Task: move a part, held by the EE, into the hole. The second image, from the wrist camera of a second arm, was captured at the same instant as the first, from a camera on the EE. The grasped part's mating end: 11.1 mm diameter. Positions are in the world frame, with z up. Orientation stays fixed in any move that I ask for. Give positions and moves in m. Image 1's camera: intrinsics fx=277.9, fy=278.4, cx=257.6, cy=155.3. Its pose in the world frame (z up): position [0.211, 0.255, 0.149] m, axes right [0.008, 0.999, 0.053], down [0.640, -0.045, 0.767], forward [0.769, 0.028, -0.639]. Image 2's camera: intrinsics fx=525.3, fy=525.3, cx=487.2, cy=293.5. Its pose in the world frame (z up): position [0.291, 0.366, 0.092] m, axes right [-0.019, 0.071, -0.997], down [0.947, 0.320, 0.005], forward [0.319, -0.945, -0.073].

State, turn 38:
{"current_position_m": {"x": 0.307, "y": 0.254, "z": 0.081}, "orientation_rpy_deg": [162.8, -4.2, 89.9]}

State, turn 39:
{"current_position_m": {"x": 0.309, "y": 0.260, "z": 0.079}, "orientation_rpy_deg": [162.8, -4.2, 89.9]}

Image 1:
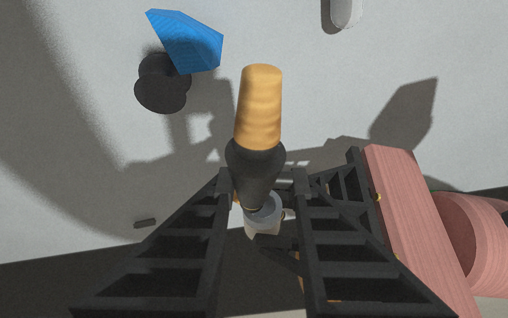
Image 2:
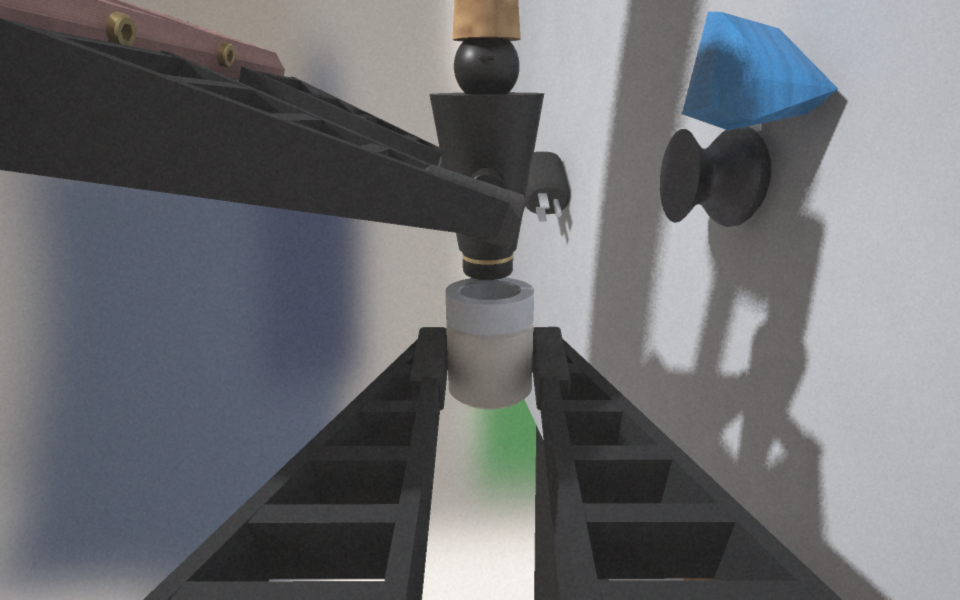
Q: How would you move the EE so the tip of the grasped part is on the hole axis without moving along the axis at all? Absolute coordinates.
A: {"x": 0.309, "y": 0.265, "z": 0.079}
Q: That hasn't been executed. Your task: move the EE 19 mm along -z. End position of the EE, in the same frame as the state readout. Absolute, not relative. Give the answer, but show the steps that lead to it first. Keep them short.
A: Now at {"x": 0.309, "y": 0.260, "z": 0.079}
Move by {"x": 0.000, "y": 0.000, "z": -0.019}
x: 0.309 + 0.000 = 0.309
y: 0.260 + 0.000 = 0.260
z: 0.079 - 0.019 = 0.060
So: {"x": 0.309, "y": 0.260, "z": 0.060}
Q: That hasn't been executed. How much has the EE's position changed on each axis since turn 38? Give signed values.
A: {"x": 0.002, "y": 0.006, "z": -0.002}
